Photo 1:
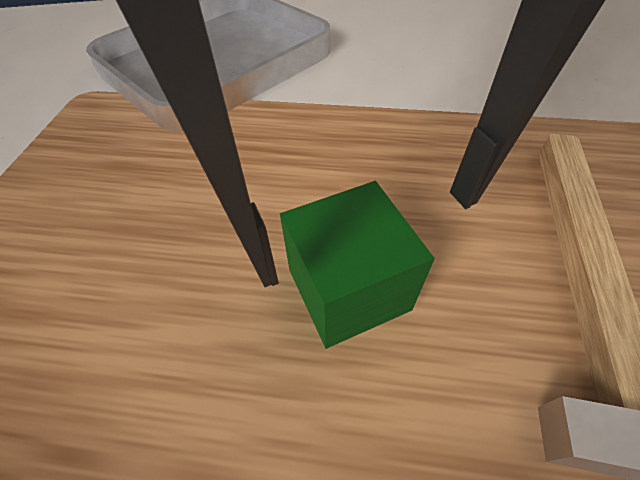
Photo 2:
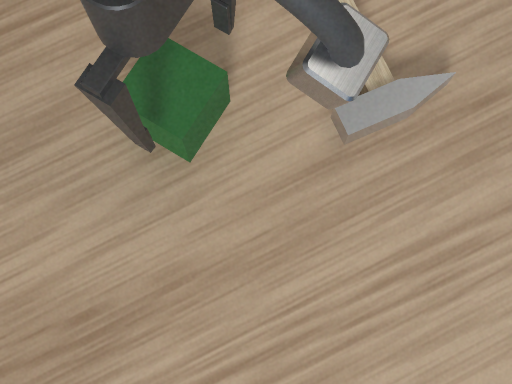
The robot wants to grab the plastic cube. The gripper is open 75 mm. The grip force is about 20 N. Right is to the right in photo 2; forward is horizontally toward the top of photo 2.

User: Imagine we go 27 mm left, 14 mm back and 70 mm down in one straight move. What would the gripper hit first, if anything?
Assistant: The plastic cube
